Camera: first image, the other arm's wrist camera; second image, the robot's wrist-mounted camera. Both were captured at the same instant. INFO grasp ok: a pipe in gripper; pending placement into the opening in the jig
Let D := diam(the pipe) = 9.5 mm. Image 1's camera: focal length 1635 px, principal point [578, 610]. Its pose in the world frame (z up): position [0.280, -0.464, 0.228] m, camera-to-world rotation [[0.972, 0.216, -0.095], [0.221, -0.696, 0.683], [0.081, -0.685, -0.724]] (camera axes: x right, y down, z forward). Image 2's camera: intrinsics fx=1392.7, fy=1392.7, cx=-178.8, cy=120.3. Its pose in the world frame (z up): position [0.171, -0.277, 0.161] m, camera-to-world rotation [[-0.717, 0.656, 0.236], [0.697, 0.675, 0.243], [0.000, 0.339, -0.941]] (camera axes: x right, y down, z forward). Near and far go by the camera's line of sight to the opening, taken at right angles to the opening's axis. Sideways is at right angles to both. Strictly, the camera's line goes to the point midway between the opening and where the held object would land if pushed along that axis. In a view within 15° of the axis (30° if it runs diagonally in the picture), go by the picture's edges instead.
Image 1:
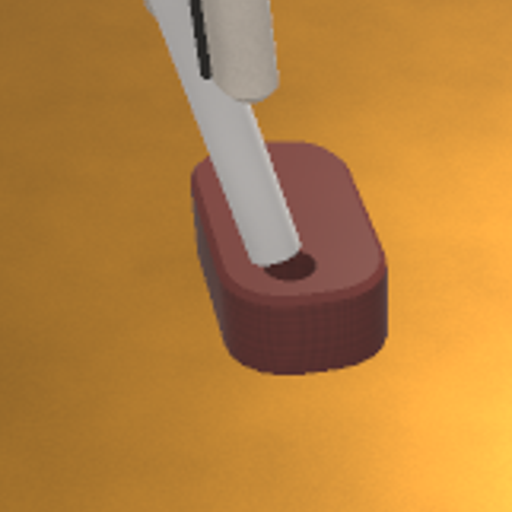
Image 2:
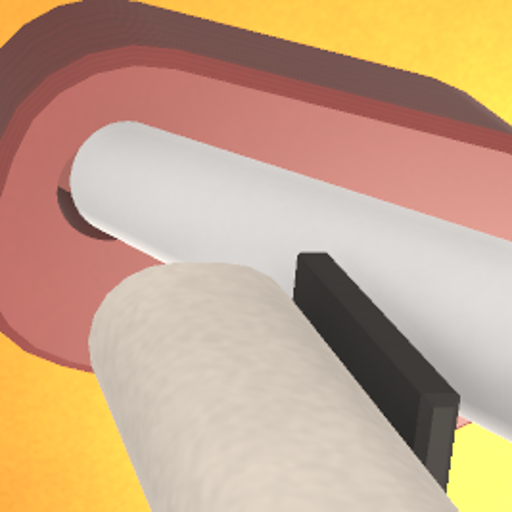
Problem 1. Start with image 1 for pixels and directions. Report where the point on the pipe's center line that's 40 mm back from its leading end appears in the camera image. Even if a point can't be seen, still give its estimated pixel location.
[196, 40]
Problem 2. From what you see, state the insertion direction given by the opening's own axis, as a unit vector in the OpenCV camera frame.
[-0.08, 0.68, 0.72]
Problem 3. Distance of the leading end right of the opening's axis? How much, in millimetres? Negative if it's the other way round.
-2.5
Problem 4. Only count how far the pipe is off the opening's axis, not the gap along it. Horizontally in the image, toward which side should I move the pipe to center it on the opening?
The right.
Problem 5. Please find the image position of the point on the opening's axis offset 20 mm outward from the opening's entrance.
[284, 170]
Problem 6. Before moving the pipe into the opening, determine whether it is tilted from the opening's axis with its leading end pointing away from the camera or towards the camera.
Towards
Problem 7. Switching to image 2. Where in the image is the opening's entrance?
[113, 189]
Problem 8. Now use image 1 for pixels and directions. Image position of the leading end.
[275, 251]
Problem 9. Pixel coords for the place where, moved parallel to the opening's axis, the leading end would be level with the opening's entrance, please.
[276, 269]
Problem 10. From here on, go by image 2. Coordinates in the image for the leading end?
[123, 177]
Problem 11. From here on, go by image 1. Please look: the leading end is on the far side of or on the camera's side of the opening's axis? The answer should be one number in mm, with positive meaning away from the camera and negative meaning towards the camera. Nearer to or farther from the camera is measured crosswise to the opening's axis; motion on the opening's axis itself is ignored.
-1.2
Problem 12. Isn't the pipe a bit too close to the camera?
Yes
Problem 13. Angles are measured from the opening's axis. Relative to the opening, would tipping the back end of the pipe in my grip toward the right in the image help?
Yes
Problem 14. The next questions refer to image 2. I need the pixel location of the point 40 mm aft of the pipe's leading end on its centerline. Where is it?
[434, 306]
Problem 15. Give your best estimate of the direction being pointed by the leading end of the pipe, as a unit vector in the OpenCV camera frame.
[-0.22, -0.14, 0.96]
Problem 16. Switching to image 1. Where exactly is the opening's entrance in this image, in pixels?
[289, 265]
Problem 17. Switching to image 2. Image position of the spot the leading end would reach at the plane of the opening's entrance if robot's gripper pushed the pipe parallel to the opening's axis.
[114, 160]
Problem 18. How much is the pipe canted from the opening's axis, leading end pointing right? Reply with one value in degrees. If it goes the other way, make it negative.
-17
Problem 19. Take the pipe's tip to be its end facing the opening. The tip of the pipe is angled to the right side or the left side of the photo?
It is angled to the left side.
